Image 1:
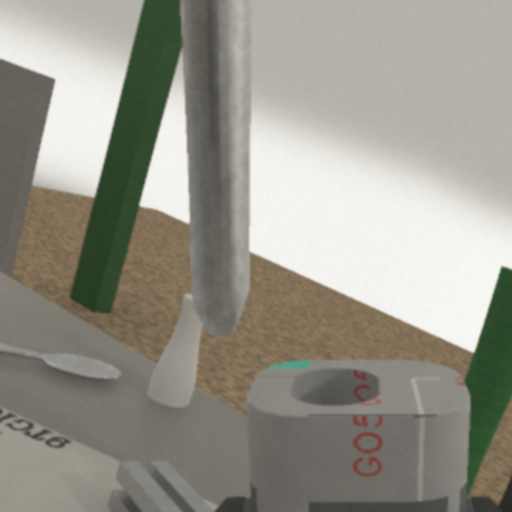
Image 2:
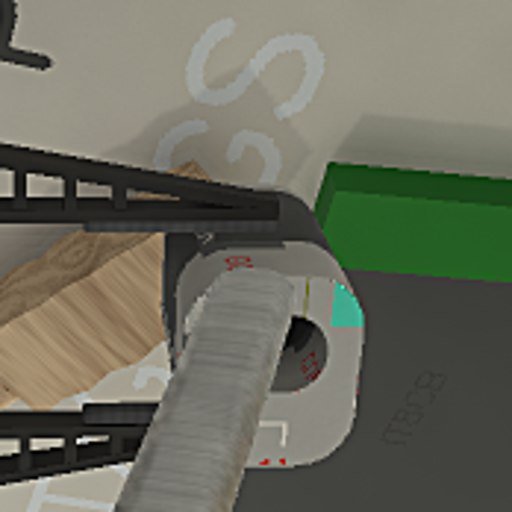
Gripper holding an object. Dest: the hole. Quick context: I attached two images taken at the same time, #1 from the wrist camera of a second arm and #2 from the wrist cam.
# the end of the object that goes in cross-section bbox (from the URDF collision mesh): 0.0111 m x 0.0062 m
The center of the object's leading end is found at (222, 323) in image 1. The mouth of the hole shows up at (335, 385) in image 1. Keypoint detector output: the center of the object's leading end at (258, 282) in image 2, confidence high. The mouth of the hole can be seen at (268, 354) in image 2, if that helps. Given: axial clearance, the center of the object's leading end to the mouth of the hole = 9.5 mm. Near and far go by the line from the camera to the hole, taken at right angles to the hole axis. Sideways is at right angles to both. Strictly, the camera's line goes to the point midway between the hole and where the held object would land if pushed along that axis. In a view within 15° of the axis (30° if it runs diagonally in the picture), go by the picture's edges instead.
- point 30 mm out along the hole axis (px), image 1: (333, 157)
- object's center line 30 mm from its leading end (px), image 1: (218, 75)
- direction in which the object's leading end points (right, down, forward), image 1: [-0.09, 0.85, 0.53]
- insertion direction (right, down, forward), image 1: [0.00, 0.96, 0.27]
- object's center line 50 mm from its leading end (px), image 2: (179, 493)
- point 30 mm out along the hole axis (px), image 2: (300, 454)
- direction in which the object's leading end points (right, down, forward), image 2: [0.26, -0.56, 0.79]
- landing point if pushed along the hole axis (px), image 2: (249, 256)
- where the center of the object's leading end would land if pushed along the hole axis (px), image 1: (226, 393)
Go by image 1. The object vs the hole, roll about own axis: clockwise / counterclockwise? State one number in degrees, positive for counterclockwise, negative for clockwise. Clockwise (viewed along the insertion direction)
0
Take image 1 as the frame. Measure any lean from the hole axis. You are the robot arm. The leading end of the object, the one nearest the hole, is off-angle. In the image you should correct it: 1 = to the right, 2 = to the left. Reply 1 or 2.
1
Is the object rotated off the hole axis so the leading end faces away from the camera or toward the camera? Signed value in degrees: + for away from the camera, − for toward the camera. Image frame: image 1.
+16
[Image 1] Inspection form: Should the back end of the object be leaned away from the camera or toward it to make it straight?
The back end should be leaned 16° away from the camera.
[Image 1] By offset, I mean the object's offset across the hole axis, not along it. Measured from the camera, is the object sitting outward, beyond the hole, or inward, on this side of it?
Inward
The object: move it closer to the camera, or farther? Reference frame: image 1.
Farther
